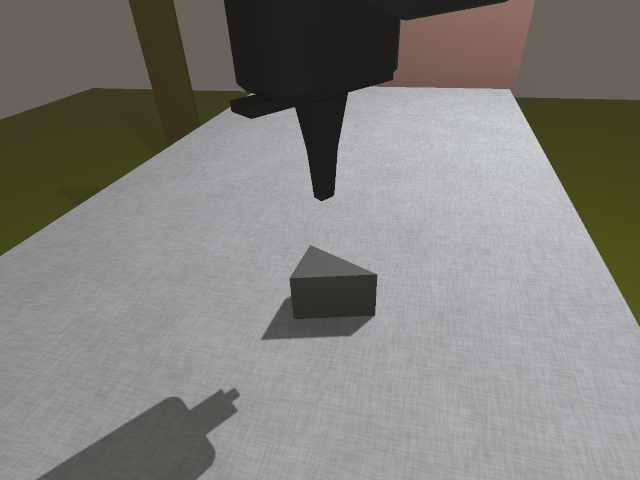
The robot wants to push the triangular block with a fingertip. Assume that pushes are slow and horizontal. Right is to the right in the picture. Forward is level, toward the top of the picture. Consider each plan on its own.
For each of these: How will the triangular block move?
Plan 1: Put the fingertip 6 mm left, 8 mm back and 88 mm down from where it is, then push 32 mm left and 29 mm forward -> It slides, and turns clockwise by about 30° (seen from above).
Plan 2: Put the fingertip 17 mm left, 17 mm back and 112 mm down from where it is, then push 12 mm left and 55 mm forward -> It slides, and turns clockwise by about 55° (seen from above).
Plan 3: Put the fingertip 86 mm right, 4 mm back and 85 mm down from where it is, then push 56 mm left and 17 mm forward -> It slides along with almost no turn.
